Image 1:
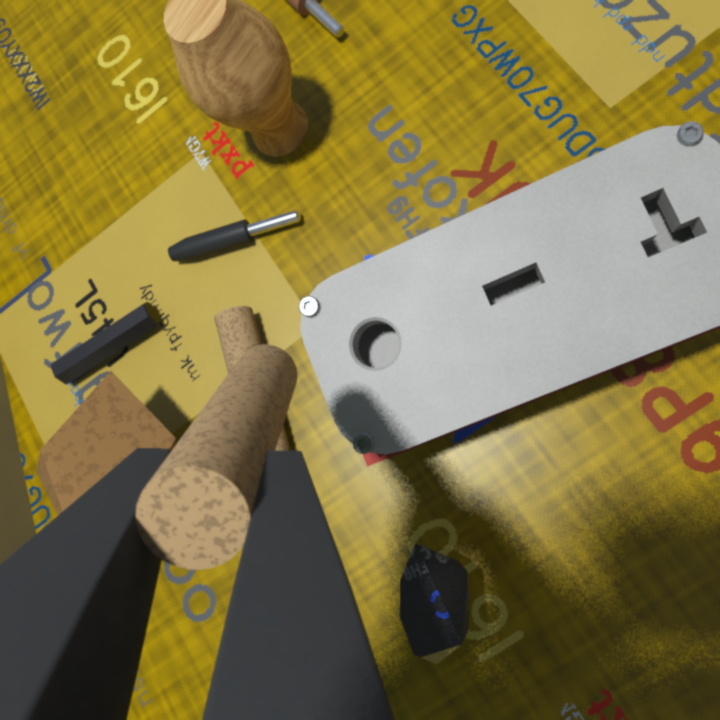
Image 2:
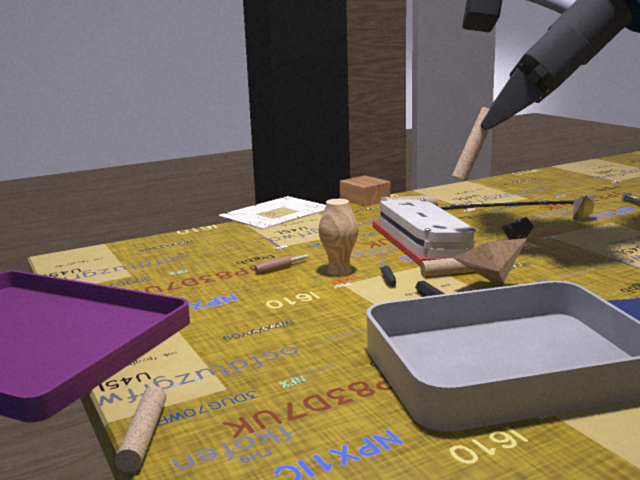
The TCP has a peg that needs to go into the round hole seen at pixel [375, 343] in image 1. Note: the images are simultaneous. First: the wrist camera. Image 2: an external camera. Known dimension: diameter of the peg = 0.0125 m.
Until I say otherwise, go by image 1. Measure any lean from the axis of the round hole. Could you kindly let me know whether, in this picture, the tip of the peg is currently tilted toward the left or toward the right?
The tip is tilted toward the left.
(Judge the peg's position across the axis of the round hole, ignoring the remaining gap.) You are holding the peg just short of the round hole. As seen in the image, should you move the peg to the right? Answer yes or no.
Yes
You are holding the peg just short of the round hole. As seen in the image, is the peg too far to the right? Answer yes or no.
No
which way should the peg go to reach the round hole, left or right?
right
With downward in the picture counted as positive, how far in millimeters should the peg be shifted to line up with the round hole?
-9.6 mm
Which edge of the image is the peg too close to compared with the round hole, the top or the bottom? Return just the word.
bottom
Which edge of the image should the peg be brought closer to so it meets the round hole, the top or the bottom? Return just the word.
top
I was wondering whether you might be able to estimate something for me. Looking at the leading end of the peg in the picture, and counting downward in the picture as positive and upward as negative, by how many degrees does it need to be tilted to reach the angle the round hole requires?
+18°
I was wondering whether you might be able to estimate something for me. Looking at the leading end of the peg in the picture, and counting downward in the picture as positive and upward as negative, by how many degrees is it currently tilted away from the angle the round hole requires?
-18°
